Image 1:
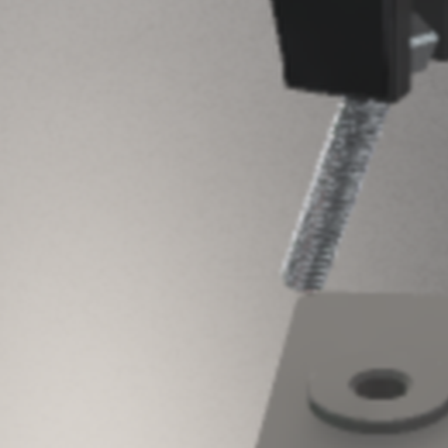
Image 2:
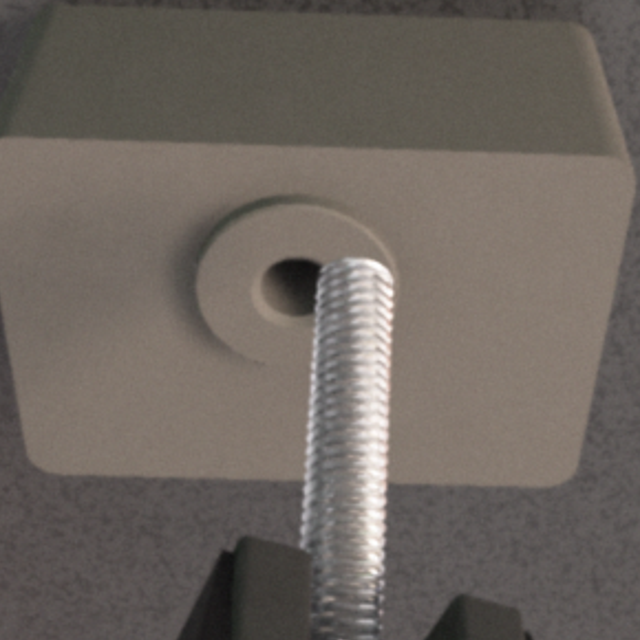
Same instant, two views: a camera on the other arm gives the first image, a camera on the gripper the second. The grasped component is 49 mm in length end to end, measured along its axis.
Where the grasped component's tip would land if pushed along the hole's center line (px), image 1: [304, 362]
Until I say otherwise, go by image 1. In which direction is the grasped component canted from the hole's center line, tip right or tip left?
Left
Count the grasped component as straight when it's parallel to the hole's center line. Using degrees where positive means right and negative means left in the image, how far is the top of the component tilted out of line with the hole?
19°
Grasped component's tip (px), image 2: [355, 277]
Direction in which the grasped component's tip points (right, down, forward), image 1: [-0.31, 0.80, 0.51]
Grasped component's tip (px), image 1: [301, 281]
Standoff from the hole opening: 15.3 mm
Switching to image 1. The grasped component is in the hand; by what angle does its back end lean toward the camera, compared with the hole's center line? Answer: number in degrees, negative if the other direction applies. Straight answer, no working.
4
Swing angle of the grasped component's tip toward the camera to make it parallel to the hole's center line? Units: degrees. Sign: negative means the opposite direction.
4
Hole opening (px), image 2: [296, 293]
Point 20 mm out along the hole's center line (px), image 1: [379, 275]
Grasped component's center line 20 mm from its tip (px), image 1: [338, 179]
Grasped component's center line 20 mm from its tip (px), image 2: [347, 444]
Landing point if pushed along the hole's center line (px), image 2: [355, 198]
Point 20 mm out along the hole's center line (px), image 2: [290, 401]
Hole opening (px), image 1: [381, 384]
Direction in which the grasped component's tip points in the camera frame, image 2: [0.04, -0.87, 0.49]
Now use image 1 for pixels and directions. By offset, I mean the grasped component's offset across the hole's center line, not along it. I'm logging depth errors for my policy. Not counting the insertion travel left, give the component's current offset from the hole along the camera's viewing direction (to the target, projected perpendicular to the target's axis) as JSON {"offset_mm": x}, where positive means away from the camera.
{"offset_mm": 8.1}
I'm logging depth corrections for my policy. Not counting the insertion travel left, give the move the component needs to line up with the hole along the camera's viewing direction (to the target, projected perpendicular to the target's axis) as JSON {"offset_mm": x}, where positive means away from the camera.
{"offset_mm": -8.1}
